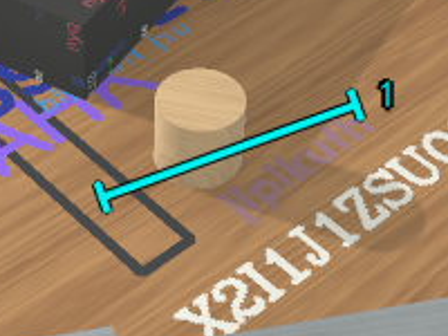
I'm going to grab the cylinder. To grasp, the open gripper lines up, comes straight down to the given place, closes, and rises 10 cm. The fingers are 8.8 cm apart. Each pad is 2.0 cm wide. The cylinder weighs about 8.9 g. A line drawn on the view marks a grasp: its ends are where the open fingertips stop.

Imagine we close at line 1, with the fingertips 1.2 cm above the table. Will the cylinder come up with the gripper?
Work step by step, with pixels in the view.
Open fingertips: (102, 197) and (355, 104)
Way in: clear.
The fingers overlap it by 1.3 cm from their tips.
Width at the pads: 2.6 cm
Once gripped, the pads press on it about 5° from head-on.
Weight: about 8.9 g
Center of mass: (199, 128), 0.9 cm horizontally from the middle of where it's gripped
The pads can hold that.
Answer: Yes
